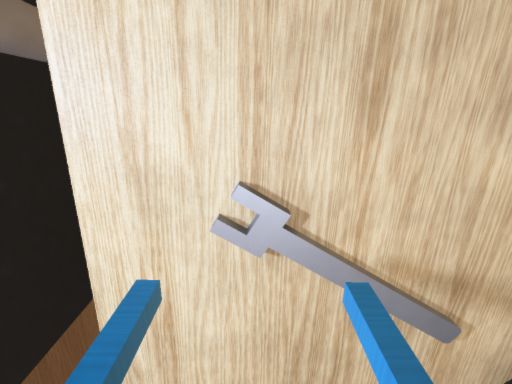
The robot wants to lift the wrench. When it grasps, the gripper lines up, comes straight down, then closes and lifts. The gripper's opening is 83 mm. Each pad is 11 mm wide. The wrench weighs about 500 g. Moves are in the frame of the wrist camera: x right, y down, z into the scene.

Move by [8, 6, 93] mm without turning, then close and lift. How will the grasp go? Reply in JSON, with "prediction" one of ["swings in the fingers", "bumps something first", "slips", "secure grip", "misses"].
{"prediction": "bumps something first"}
